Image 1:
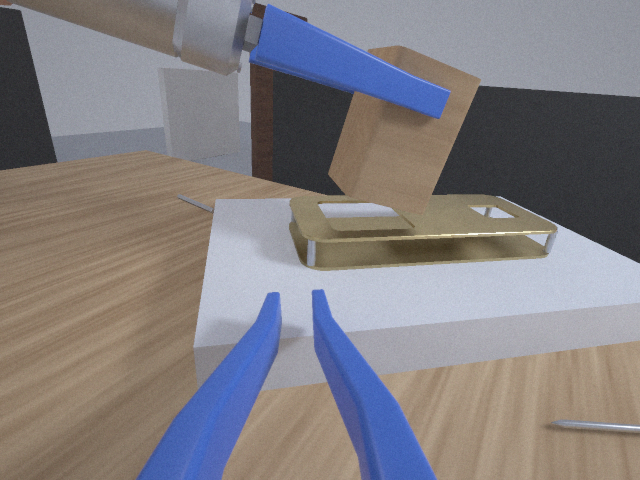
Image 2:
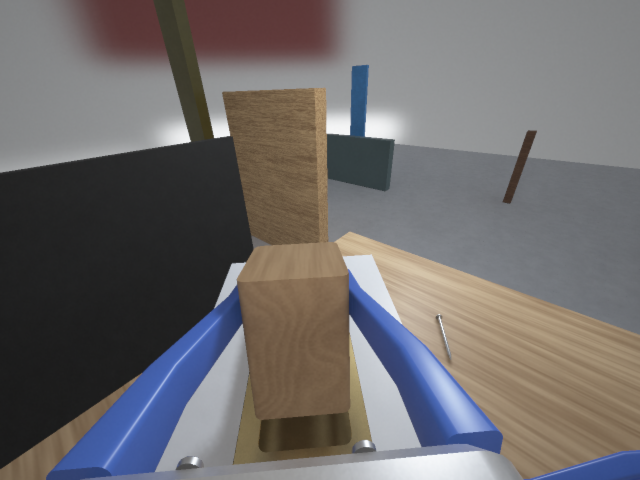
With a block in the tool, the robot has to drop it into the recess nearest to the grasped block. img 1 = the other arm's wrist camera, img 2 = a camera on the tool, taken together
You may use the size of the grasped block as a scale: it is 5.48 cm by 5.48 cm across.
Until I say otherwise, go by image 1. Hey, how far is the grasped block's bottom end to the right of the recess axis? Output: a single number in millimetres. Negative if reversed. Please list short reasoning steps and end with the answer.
Tip at [372, 193], recess at [363, 213]
Gap along the axis ≈ 14.8 mm
Pushed straight in, it lands at [370, 213]
Its miss has a component of 7.2 px to the right
Scale that way ≈ 1.45 px/mm
Offset = 7.2 / 1.45 = 5.0 mm
Final answer: 5.0
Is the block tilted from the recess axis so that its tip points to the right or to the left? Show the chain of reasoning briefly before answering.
Tip at [372, 193]
50 mm back along its center line: [400, 119]
If it were straight, that would be at [382, 116]
The difference has a component of 18.5 px to the right
At about 1.61 px/mm, that's 18.5 / 1.61 = 11.5 mm
Its rear end leans asin(11.5 / 50) = 13° that way, so its tip points to the left
Final answer: Left
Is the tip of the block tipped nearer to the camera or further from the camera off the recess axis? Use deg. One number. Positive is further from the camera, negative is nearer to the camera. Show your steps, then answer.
If it were straight, the block would be seen about 73° from end-on
It's seen about 79° from end-on
Its rear end leans 79 - 73 = 6° further from the camera, so its tip points nearer to the camera
Final answer: -6
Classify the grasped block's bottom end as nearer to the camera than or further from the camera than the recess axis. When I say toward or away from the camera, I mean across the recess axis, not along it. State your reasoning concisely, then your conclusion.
Image 1: tip at [372, 193], recess at [363, 213]
Image 2: tip at [303, 376], recess at [304, 397]
Let g be the gap along the axis, d the offset away from image 1's camera, and s the offset to the right in image 1
s ≈ 5.0 mm
In image 1 it looks 14.6 mm out along the axis: 0.94 g + 0.34 d = 14.6
In image 2 it looks 0.5 mm across the axis (right is positive): -0.89 d + 0.45 s = 0.5
Solving: g = 14.8 mm, d = 2.0 mm
Final answer: Further
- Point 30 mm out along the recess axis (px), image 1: [368, 171]
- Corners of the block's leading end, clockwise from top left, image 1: [326, 172], [392, 190], [425, 216], [347, 197]
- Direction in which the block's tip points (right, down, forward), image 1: [-0.30, 0.89, 0.34]
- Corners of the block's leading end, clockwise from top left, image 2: [267, 350], [338, 345], [351, 412], [253, 420]
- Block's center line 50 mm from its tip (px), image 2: [298, 309]
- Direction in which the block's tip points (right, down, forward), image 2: [0.04, 0.96, 0.26]
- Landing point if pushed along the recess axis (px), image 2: [304, 389]
